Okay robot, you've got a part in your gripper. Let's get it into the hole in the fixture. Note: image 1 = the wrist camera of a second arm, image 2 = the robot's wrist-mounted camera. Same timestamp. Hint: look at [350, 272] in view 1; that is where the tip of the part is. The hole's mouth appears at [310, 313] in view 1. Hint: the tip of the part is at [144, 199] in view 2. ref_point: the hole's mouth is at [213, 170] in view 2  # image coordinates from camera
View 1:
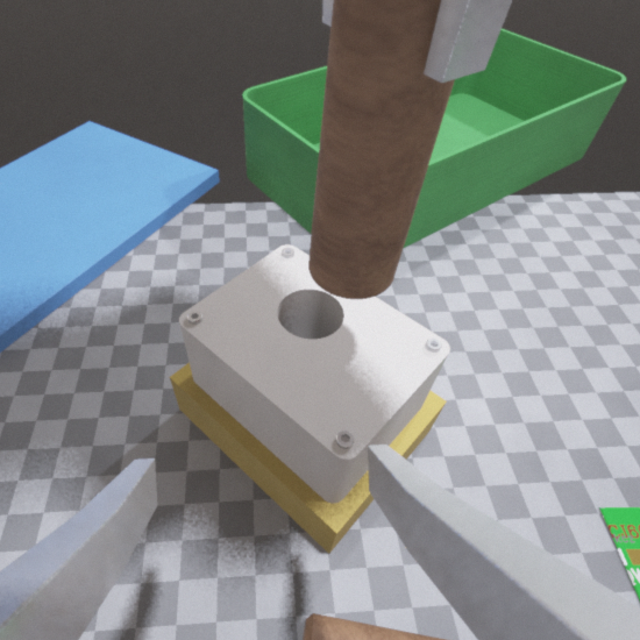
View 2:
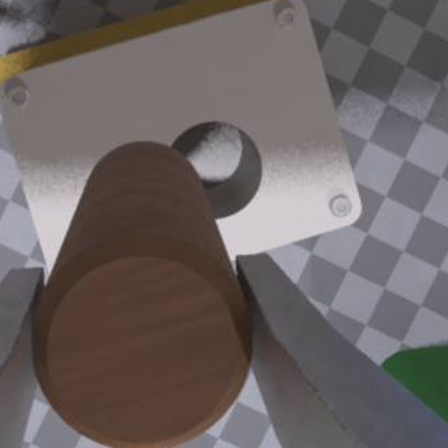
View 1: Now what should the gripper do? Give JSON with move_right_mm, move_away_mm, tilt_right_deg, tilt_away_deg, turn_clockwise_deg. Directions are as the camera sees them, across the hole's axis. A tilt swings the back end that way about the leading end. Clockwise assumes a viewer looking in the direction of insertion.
{"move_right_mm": -10.9, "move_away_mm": 14.3, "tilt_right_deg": -1, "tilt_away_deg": 1, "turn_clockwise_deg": 0}
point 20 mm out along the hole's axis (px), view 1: [314, 273]
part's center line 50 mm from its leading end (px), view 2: [143, 277]
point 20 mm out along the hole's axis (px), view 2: [223, 186]
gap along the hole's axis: 35.2 mm
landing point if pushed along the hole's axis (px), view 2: [141, 168]
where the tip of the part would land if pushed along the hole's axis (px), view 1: [337, 347]
